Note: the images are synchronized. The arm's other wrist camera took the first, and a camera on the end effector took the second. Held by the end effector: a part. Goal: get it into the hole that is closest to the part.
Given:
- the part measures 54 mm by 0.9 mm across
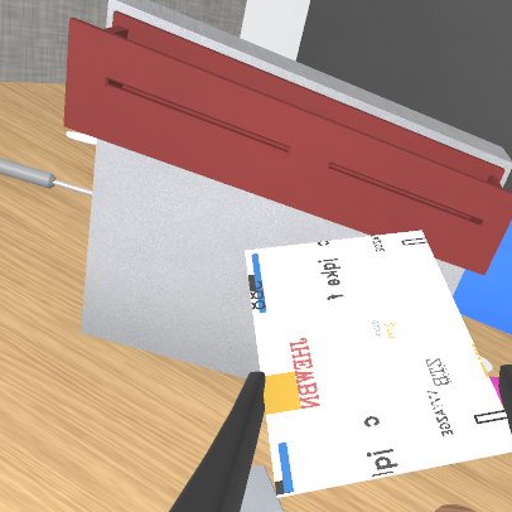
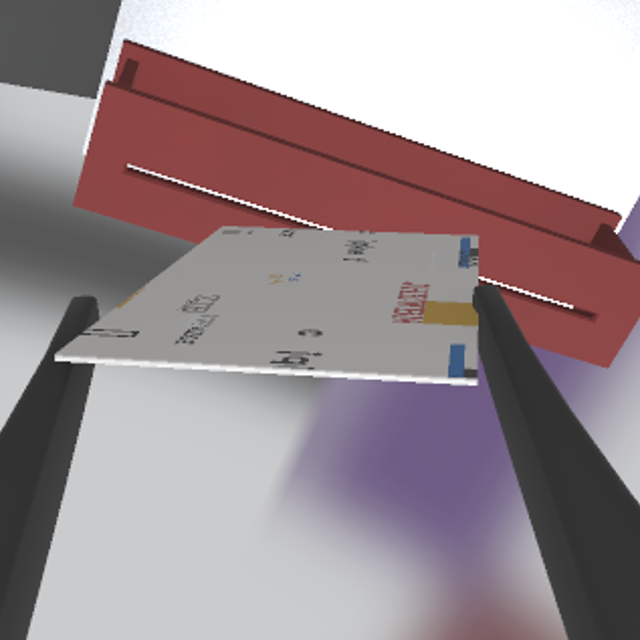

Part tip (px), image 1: [335, 240]
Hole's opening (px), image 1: [408, 196]
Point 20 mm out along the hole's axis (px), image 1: [411, 216]
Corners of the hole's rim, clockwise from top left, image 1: [333, 165], [480, 221], [478, 225], [332, 169]
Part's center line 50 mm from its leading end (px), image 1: [369, 355]
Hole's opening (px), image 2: [240, 204]
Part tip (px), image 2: [348, 232]
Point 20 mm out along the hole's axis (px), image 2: [239, 242]
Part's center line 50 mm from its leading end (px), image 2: [308, 295]
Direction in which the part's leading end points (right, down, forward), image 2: [0.14, -0.30, 0.94]
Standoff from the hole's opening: 27.1 mm
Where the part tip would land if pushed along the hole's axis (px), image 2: [339, 182]
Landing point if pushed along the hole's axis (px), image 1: [340, 211]
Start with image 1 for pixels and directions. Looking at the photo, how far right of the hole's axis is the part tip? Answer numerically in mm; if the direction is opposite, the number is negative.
-22.8
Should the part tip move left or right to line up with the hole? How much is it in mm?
Right, 22.8 mm
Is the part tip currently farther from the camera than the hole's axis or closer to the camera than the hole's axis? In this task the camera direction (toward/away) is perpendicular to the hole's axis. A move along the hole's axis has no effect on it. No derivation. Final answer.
Farther
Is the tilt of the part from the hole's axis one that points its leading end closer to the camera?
Yes
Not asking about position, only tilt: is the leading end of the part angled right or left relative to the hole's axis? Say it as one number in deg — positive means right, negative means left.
-12.9
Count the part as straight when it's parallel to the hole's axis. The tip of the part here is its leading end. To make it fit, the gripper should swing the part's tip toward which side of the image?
Right
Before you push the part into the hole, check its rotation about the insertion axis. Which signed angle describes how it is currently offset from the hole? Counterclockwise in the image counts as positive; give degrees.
+21.0°
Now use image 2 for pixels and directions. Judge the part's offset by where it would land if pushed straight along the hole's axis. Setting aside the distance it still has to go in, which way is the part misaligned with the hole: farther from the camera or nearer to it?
Nearer
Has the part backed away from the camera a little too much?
No
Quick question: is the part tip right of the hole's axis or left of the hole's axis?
Right
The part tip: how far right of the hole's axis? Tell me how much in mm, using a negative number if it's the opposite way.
23.3
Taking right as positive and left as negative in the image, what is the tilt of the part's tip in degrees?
11.5°
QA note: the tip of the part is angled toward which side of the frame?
Right
